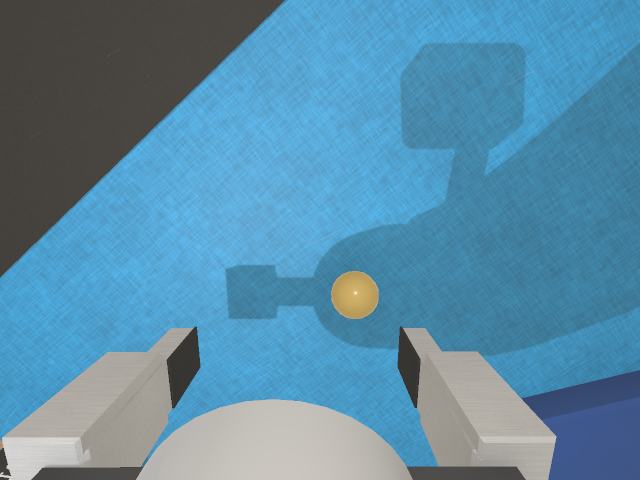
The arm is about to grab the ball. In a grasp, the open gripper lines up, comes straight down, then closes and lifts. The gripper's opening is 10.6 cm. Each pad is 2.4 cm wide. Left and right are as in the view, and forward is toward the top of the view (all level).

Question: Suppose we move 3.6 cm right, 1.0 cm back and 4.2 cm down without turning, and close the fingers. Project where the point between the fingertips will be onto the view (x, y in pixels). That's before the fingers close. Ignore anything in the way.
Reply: (356, 325)

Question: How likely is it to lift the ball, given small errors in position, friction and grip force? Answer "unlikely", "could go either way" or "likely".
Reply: unlikely

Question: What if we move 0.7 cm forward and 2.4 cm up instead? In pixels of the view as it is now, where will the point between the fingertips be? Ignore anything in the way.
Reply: (294, 363)

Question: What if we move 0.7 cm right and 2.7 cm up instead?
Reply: (311, 381)
